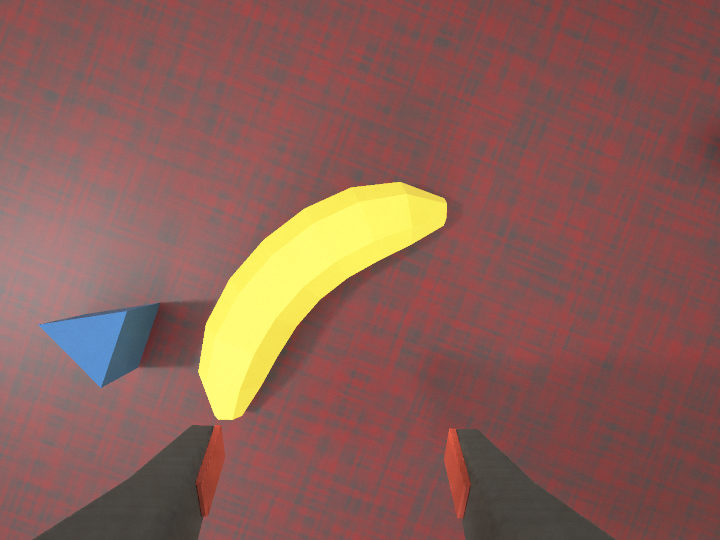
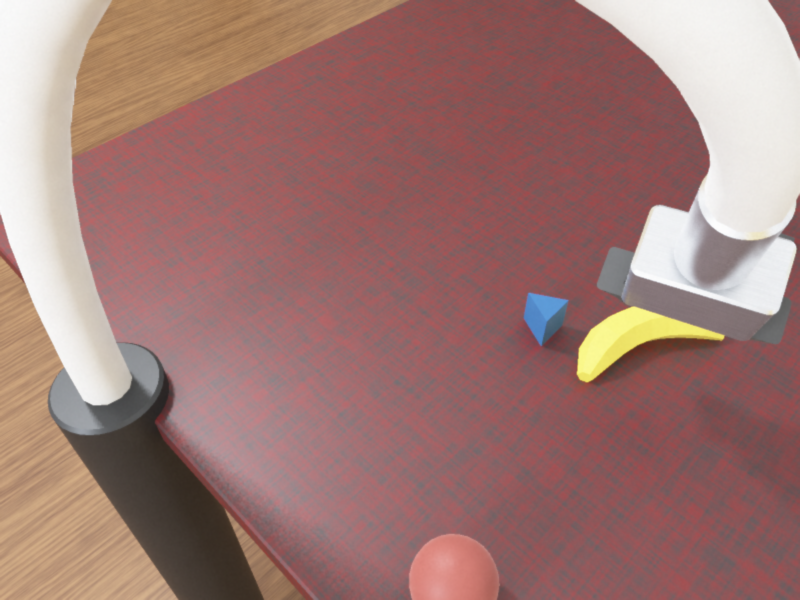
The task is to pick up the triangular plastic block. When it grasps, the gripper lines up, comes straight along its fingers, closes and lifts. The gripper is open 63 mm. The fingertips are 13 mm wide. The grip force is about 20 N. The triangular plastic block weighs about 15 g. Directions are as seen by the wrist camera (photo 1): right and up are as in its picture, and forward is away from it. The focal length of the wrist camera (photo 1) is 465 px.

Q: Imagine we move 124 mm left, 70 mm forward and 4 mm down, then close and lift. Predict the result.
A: The fingers miss it, and close on air.

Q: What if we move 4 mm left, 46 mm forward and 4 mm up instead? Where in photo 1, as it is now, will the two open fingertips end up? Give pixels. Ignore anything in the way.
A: (248, 385) and (413, 388)

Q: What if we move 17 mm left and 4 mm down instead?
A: (162, 453) and (386, 455)

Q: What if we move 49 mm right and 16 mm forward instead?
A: (393, 422) and (588, 424)
